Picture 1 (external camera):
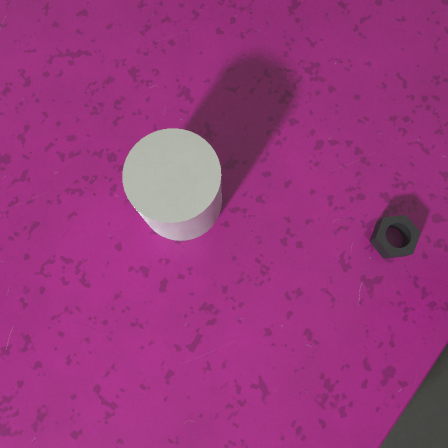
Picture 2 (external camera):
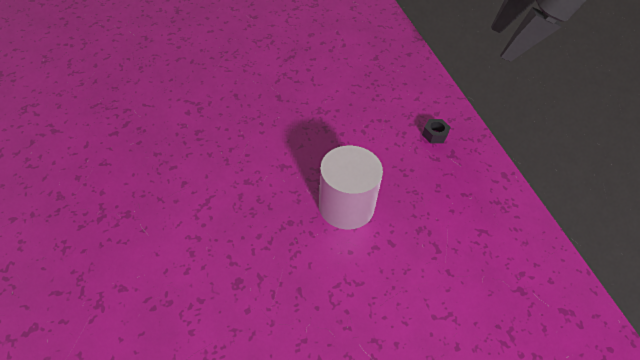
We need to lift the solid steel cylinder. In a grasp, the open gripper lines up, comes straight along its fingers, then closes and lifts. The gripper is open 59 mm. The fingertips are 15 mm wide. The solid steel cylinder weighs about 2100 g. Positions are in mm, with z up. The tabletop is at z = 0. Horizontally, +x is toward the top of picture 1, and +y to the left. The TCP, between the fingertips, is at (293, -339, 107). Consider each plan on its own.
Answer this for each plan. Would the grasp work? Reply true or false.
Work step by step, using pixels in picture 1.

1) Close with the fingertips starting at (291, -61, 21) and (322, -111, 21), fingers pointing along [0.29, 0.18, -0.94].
Open fingertips: (174, 261) and (237, 223)
Their height above the table: 21 mm
Way in: clear.
Between the pads: nothing. They close 4 mm to the side of it.
Answer: false

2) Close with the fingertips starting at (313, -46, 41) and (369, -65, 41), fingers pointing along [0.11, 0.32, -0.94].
Open fingertips: (152, 230) and (179, 159)
Their height above the table: 41 mm
Way in: a finger hits the solid steel cylinder at (199, 147).
Answer: false
